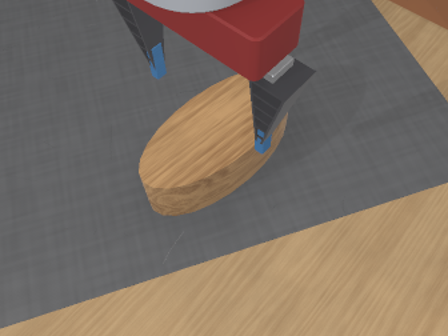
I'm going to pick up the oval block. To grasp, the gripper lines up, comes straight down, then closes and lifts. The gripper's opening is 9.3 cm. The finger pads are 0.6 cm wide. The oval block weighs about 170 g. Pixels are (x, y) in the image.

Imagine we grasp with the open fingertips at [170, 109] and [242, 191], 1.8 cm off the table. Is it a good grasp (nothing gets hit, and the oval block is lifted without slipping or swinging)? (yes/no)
yes
